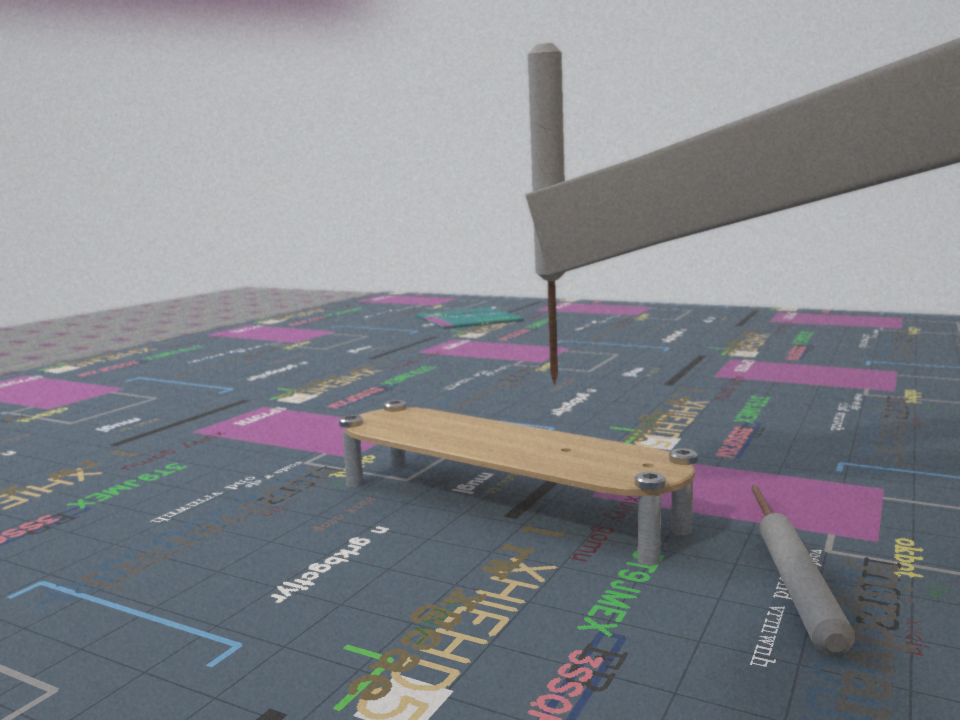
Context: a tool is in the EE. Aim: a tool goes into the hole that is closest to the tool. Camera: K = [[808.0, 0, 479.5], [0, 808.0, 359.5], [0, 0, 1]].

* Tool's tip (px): (554, 384)
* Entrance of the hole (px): (566, 449)
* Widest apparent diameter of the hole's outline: 11 px
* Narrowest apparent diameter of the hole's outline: 4 px
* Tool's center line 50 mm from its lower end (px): (548, 172)
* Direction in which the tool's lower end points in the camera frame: [0.06, 0.95, 0.30]
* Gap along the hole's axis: 18.5 mm
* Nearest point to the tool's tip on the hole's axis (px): (565, 378)
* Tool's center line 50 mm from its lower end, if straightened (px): (552, 171)
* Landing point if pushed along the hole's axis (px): (555, 457)
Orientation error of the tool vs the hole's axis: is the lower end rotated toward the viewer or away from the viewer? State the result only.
Away
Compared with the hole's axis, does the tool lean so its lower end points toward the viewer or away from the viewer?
Away
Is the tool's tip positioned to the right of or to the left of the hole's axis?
Left
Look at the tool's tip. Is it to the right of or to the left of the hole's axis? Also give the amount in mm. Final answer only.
Left, 2.8 mm
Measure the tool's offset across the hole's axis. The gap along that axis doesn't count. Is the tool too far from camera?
No
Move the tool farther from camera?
Yes
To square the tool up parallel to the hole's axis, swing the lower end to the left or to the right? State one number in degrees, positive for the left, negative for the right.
1
